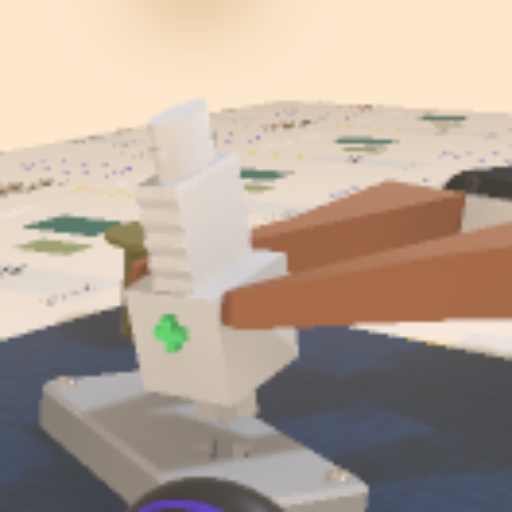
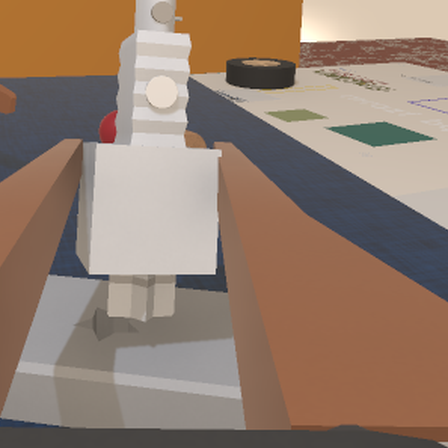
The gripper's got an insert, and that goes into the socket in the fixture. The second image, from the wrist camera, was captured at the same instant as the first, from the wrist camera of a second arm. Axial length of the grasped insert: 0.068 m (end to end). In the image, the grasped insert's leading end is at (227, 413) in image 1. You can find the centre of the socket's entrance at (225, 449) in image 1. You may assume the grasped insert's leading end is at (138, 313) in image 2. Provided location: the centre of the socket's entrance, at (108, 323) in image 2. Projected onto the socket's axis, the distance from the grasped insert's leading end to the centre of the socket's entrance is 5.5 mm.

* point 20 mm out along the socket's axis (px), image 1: (232, 362)
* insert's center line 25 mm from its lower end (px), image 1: (210, 312)
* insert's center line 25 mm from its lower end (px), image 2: (145, 191)
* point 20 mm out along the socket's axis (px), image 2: (109, 235)
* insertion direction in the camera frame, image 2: [-0.03, 0.98, 0.22]
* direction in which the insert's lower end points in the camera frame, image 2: [-0.05, 1.00, -0.05]
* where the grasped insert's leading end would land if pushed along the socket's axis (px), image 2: (138, 337)
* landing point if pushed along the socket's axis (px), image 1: (226, 435)
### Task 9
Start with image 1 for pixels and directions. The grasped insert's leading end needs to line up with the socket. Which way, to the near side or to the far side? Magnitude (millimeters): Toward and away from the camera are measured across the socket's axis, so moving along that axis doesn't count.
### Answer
8.9 mm to the near side
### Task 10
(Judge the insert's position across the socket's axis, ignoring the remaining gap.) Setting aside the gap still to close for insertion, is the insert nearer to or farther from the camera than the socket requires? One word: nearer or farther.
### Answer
farther
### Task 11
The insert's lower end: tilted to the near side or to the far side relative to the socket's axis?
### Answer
far side
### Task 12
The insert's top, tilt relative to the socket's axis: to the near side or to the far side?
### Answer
near side
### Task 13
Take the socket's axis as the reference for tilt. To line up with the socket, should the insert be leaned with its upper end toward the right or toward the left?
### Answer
Its upper end should be leaned toward the right.
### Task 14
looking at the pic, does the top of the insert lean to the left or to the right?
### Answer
left
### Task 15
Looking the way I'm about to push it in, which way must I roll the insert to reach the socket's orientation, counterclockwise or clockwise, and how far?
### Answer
Clockwise, 23.2°.
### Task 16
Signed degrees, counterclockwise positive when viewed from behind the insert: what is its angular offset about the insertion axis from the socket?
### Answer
+23.2
